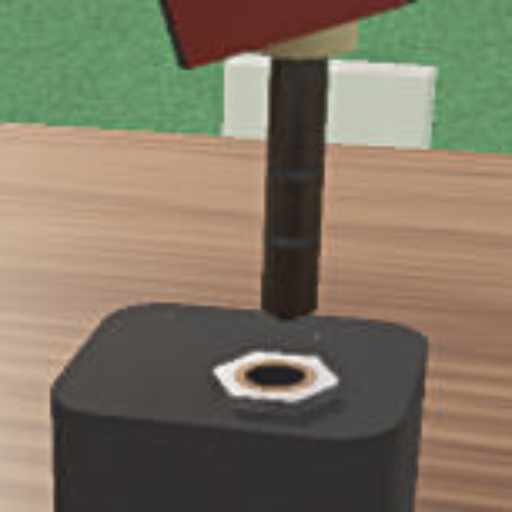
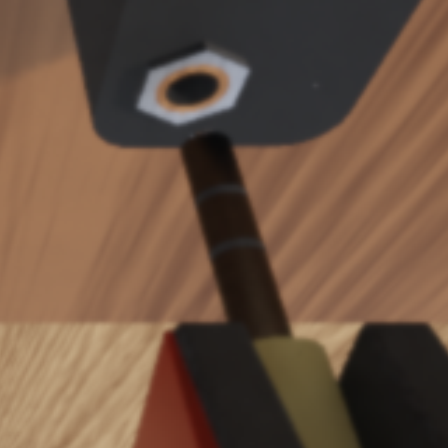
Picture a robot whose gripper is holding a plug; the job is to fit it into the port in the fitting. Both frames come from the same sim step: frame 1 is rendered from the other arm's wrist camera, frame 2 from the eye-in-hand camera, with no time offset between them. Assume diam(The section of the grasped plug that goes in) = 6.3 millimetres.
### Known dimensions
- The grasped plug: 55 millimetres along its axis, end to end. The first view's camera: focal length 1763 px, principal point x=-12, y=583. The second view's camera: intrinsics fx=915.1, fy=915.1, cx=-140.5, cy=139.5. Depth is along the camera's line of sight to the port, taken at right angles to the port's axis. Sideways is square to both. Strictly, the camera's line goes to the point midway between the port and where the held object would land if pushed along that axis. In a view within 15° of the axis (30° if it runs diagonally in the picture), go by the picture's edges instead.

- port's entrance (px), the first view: x=275, y=375
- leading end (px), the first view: x=288, y=314
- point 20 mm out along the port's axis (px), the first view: x=281, y=208
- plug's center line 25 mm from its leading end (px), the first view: x=298, y=93
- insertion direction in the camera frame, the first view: [0.04, 0.87, 0.50]
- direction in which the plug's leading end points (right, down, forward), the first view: [0.04, 0.87, 0.50]
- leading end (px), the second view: x=203, y=141
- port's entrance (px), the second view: x=192, y=89
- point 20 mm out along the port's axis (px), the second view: x=230, y=216
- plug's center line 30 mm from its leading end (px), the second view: x=268, y=360
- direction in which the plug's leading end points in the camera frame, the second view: [0.00, -0.79, 0.61]
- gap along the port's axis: 0.0077 m
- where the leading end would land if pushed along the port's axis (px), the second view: x=190, y=95
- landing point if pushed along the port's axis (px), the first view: x=286, y=376
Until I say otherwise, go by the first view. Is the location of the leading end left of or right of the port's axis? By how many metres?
right, 0.0012 m
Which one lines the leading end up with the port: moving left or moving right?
left
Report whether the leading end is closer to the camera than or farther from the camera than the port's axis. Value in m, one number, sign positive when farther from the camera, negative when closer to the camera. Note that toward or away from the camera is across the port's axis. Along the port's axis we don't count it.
-0.0002
